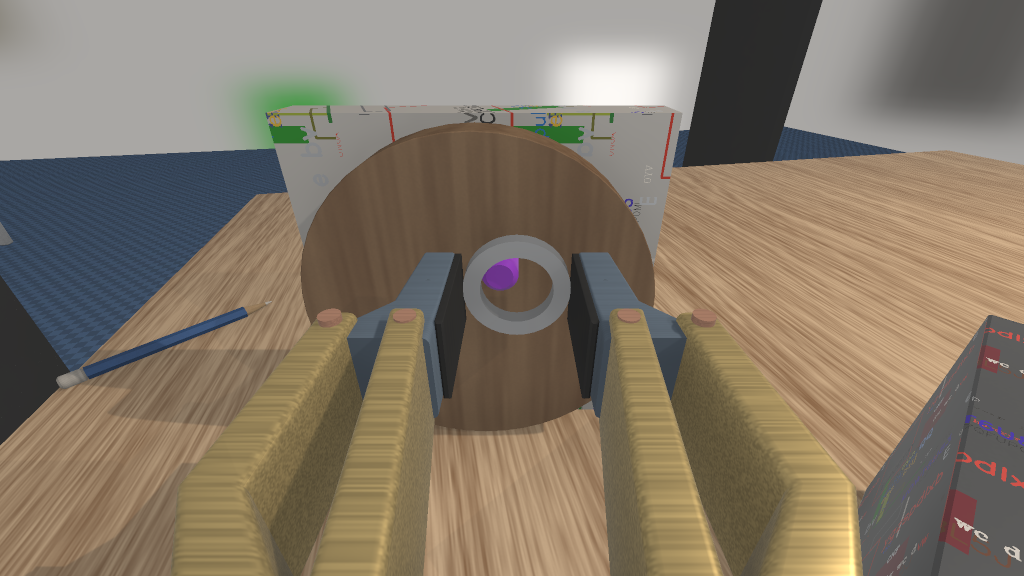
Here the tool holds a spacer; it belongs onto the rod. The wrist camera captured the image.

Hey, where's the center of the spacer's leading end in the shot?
(516, 282)

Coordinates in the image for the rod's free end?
(499, 277)

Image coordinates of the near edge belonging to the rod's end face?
(500, 265)

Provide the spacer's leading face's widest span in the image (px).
104 px

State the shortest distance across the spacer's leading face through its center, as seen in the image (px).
90 px

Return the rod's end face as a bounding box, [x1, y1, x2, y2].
[486, 265, 513, 288]

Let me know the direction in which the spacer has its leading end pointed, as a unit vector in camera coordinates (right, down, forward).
[0.00, -0.50, 0.87]

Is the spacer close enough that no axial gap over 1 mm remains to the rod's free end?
no

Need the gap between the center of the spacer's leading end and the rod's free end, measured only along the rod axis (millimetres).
3.6 mm

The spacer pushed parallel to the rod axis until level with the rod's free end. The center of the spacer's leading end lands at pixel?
(516, 276)

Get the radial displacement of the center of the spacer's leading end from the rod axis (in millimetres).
5.2 mm
